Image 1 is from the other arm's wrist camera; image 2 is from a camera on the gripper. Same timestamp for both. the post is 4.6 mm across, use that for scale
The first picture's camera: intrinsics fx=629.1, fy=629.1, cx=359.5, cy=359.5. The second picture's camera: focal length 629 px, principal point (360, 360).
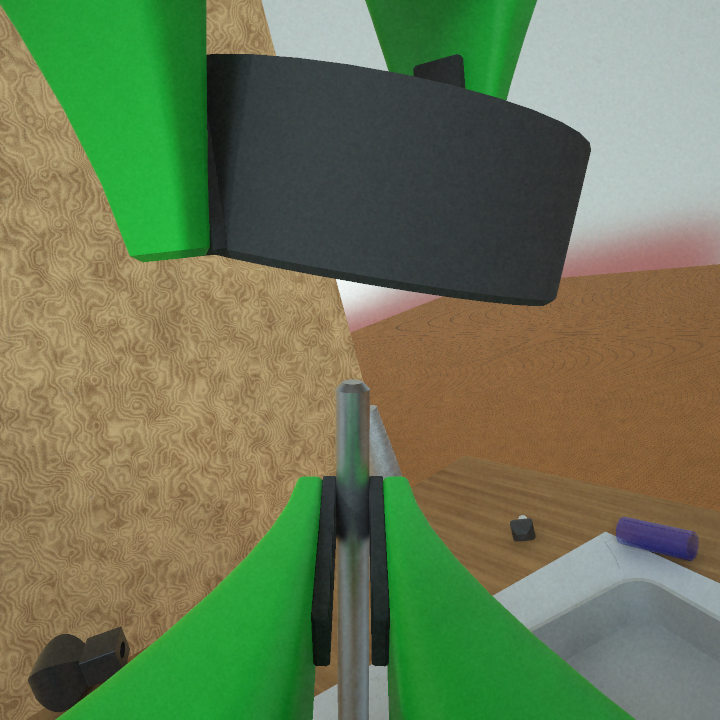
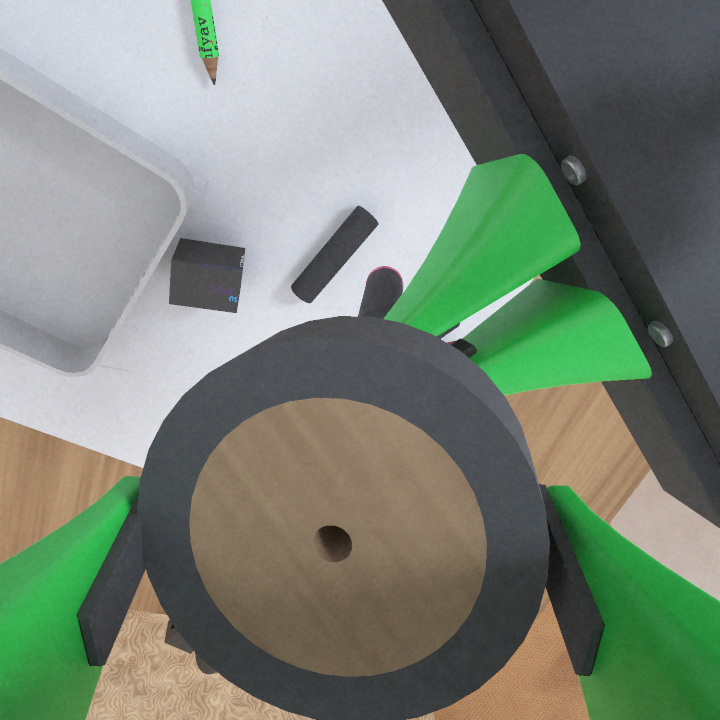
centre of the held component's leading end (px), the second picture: (357, 484)
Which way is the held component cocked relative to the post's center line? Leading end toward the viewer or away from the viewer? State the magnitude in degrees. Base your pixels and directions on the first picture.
0°
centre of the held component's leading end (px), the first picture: (352, 266)
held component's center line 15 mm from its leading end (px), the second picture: (337, 532)
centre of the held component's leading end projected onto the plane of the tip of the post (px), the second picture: (363, 437)
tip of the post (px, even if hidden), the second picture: (364, 437)
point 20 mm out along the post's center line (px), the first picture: (352, 228)
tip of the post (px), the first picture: (352, 381)
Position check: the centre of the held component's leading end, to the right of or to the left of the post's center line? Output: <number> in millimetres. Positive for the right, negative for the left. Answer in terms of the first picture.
0.0
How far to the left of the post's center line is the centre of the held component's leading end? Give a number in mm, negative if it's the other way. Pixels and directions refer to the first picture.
0.0
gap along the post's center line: 15.3 mm
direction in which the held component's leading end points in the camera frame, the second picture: [0.16, -0.21, 0.96]
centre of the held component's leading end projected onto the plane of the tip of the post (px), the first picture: (352, 381)
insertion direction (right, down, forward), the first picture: [0.00, 0.98, 0.20]
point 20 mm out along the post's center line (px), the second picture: (355, 502)
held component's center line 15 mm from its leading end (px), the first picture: (373, 146)
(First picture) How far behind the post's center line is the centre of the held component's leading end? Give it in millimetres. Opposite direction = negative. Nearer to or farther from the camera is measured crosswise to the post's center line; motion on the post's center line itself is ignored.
0.0
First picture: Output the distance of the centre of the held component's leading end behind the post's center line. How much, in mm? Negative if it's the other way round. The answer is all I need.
0.0
